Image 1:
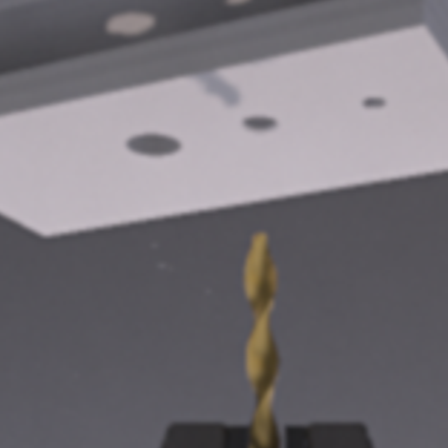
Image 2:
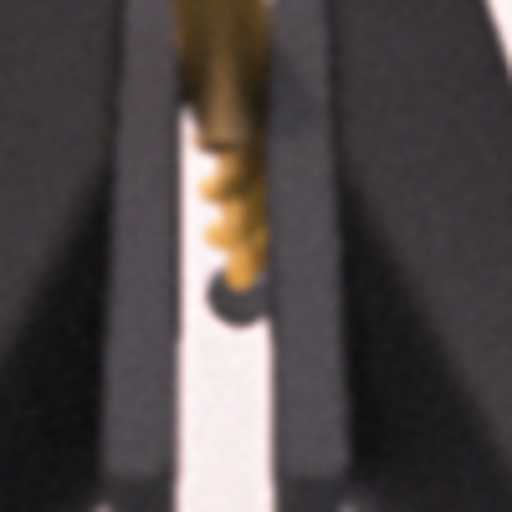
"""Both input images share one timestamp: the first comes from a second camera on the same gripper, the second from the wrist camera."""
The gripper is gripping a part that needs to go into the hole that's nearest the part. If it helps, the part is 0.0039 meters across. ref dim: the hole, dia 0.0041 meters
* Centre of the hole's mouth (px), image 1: x=259, y=124
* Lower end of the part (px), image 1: x=260, y=238
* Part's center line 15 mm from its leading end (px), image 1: x=263, y=363
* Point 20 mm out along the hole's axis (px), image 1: x=259, y=285
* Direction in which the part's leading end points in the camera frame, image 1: [-0.02, -0.99, 0.14]
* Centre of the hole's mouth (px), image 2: x=240, y=294
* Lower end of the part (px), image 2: x=239, y=254
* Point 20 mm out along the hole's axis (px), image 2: x=242, y=224
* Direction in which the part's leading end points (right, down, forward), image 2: [0.02, 0.30, 0.95]
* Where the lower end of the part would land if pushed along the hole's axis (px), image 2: x=238, y=302
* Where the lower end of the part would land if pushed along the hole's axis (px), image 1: x=260, y=123
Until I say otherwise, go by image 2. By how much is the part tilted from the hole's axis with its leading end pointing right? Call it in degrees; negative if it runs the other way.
+1
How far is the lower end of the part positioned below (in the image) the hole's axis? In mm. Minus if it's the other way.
+1
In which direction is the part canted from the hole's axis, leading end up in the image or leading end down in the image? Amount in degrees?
2° down
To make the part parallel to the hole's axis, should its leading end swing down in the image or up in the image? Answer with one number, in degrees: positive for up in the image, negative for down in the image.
+2
